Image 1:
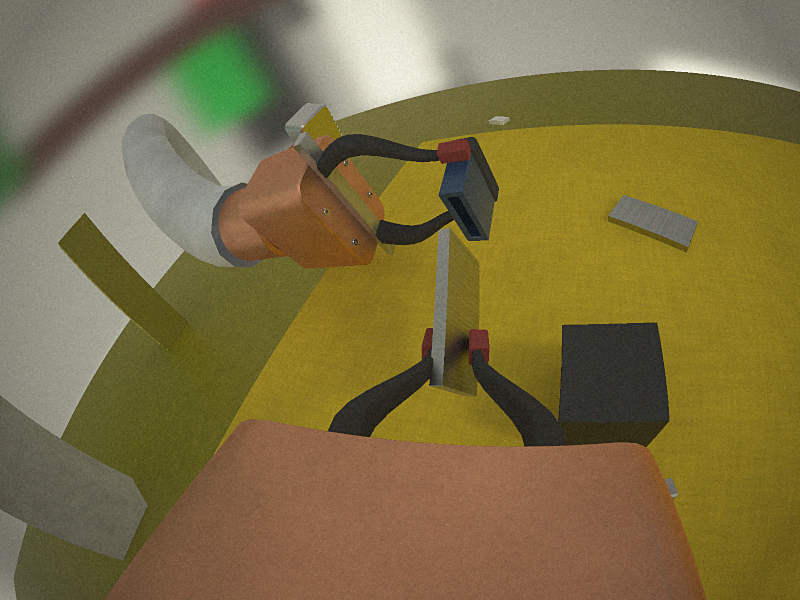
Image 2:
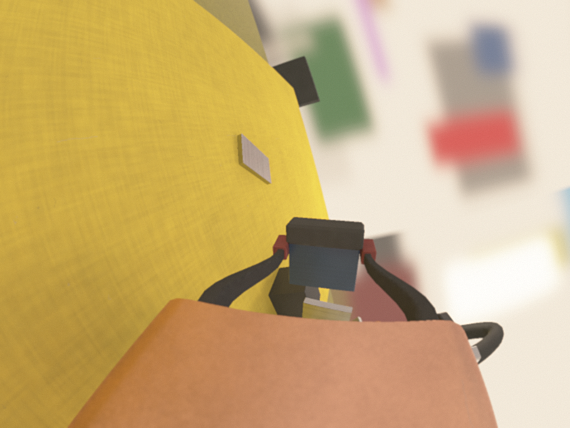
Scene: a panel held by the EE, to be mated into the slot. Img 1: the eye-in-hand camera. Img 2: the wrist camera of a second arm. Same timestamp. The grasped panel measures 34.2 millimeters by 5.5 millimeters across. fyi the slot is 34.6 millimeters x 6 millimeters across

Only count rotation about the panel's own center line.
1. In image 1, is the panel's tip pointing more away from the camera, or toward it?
Away
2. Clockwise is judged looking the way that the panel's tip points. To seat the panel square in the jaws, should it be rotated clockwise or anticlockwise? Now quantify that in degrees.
Clockwise, 24°
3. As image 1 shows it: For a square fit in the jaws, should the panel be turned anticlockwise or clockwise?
Clockwise
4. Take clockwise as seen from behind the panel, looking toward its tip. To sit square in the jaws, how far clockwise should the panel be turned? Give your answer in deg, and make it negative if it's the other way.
24
